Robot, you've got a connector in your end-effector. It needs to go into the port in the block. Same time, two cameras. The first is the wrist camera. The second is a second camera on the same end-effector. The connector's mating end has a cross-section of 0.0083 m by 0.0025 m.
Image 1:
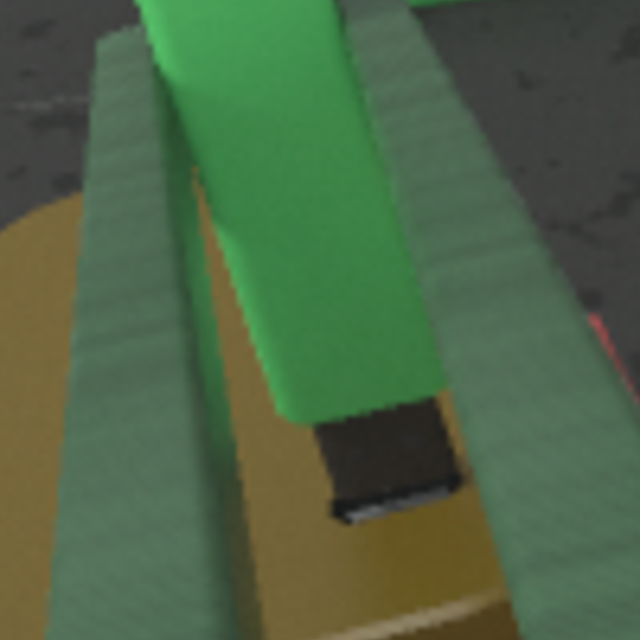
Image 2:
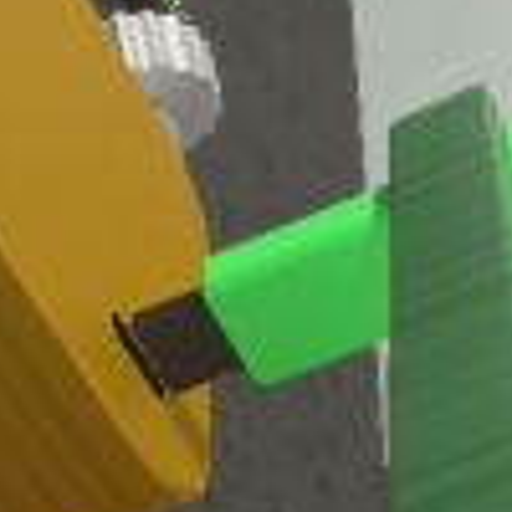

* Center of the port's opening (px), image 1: [395, 493]
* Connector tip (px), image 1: [395, 477]
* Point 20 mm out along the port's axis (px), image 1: [304, 222]
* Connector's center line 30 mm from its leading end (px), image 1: [261, 75]
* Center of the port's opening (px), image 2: [138, 357]
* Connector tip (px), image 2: [152, 355]
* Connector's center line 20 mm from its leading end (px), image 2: [380, 264]
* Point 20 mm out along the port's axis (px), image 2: [365, 261]
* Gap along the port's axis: 1 mm
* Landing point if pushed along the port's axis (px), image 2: [140, 359]
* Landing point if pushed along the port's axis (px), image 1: [400, 491]
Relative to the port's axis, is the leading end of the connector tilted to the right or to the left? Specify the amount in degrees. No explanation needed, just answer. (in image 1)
0°
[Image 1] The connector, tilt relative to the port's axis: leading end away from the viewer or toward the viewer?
Away
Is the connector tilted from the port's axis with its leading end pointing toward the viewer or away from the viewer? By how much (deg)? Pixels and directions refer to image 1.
Away, 2°
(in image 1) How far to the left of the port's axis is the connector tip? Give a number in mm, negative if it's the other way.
0
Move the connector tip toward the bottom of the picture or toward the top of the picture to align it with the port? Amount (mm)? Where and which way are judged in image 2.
0 mm
